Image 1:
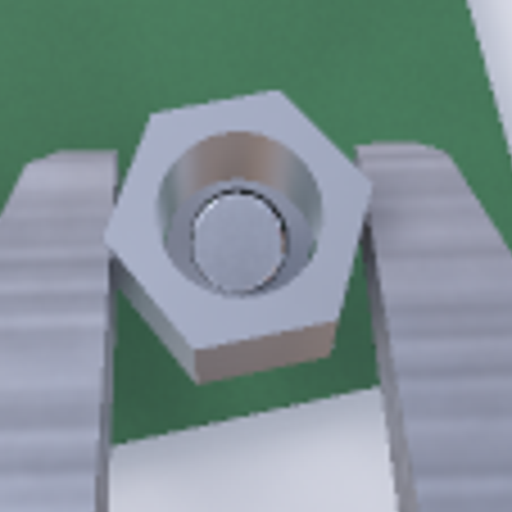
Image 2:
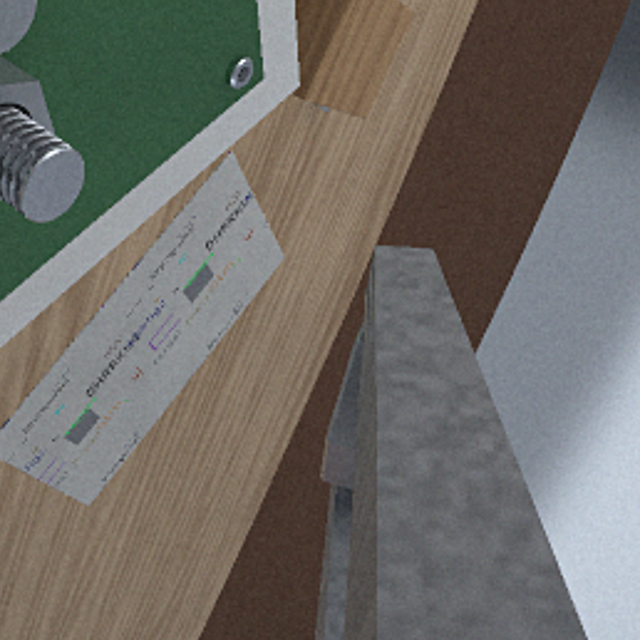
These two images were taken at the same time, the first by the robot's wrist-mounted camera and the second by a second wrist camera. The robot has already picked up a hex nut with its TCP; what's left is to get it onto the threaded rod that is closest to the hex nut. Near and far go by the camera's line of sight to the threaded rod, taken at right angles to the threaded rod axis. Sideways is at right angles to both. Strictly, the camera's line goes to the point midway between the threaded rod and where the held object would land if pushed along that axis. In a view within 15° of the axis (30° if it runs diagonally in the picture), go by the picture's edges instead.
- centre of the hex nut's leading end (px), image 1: [238, 255]
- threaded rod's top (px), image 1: [237, 242]
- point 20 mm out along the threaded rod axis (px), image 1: [232, 249]
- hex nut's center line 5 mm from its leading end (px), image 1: [239, 223]
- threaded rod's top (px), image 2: [55, 186]
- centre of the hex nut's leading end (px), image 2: [347, 387]
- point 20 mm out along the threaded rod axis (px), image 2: [216, 298]
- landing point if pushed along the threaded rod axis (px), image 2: [55, 191]
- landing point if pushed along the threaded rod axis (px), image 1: [244, 242]
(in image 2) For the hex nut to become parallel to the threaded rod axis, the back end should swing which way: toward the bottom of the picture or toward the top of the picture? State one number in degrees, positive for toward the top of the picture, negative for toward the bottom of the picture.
-16
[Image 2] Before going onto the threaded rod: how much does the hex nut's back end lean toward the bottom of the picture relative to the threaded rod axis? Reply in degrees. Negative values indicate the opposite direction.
-16
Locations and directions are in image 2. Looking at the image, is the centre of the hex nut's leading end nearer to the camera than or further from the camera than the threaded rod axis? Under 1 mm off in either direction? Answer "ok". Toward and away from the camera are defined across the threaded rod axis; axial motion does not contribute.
ok
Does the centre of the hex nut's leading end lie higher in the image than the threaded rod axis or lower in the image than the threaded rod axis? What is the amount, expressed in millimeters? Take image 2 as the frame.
lower, 0.3 mm
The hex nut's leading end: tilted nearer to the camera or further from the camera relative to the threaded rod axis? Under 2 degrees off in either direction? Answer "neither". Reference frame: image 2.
nearer
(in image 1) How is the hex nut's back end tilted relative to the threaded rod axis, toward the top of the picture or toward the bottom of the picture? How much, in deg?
up, 21 degrees
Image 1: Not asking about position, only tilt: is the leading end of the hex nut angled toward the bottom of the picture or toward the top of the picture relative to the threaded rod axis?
down
